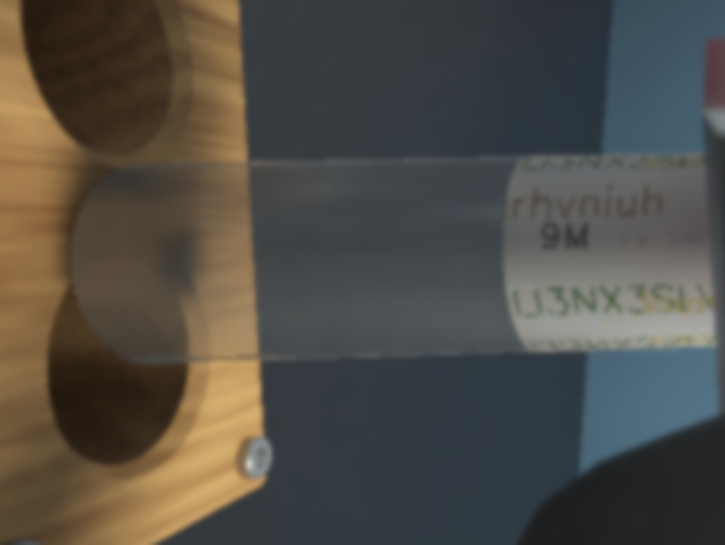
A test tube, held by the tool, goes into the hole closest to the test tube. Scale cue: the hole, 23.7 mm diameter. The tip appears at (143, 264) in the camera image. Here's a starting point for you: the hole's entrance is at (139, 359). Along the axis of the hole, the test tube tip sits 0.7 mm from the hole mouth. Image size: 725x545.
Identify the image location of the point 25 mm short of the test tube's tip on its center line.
(368, 258)
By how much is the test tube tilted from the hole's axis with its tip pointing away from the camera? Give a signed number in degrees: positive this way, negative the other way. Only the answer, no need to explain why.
3
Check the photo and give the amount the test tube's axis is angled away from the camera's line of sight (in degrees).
55
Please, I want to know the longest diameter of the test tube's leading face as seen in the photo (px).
180
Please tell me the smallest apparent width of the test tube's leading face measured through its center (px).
133
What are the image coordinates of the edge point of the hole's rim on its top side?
(138, 257)
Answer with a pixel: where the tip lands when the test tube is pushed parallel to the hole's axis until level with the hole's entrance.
(137, 264)
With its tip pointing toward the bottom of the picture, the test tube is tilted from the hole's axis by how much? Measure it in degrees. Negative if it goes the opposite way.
0
